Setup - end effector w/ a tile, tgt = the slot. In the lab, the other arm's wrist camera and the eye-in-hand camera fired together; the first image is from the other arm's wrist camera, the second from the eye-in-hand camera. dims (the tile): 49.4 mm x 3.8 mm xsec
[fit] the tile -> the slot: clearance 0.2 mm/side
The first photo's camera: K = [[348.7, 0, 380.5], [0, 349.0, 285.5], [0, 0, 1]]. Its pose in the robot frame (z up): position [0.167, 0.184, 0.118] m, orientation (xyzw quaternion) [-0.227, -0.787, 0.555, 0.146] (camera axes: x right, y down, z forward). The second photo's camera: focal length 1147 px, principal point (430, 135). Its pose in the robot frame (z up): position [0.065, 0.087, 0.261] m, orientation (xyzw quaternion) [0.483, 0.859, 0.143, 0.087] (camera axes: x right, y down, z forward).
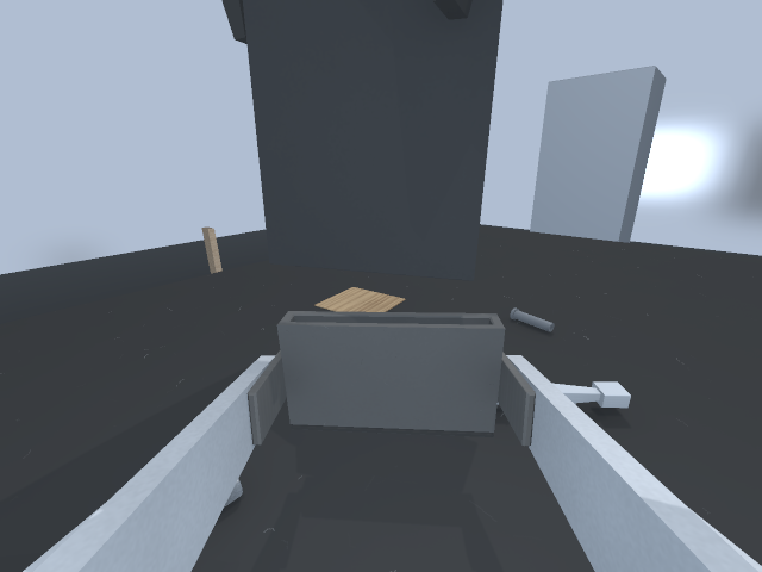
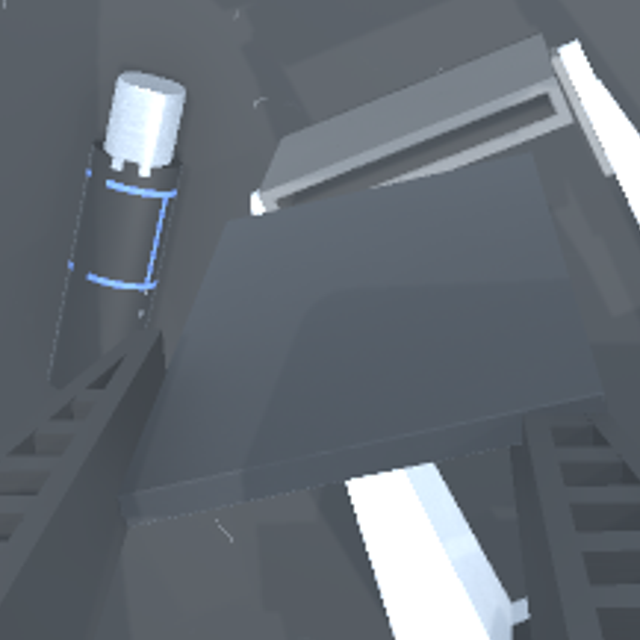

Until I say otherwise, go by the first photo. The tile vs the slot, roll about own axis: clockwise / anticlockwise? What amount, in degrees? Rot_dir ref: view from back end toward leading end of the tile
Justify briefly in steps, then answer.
Across its leading end, its midline runs from (273, 262) to (473, 278)
Matched to the slot, that would run from (265, 266) to (472, 273)
So it's rolled about 10° clockwise
Final answer: clockwise, 10°

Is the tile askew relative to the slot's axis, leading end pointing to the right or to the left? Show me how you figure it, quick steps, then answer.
Leading end at (366, 269)
50 mm back along its center line: (365, 17)
If it were straight, that would be at (357, 17)
The difference has a component of 8.3 px to the right
At about 5.27 px/mm, that's 8.3 / 5.27 = 1.6 mm
Its back end leans asin(1.6 / 50) = 2° that way, so its leading end points to the left
Final answer: left

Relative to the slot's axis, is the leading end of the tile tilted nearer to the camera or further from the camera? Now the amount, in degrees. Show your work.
If it were straight, the tile would be seen about 73° from end-on
It's seen about 73° from end-on
Its back end leans 73 - 73 = 0°
Final answer: 0°

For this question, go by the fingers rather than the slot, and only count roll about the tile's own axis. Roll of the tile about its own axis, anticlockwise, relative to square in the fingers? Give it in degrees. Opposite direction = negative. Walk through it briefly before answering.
Across its leading end, its midline runs from (273, 262) to (473, 278)
Square in the fingers, that would run from (286, 256) to (470, 286)
So it's rolled about 13° anticlockwise
Final answer: 13
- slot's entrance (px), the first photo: (389, 319)
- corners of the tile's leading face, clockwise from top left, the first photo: (269, 264), (277, 260), (473, 276), (473, 281)
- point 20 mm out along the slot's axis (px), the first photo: (387, 239)
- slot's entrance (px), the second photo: (413, 158)
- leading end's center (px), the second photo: (381, 197)
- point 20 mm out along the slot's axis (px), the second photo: (409, 203)
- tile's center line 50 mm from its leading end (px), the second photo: (369, 352)
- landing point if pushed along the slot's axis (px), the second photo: (385, 169)
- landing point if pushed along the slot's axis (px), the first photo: (368, 318)

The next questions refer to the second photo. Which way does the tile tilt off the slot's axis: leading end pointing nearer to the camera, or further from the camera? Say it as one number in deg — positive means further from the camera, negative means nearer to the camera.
1
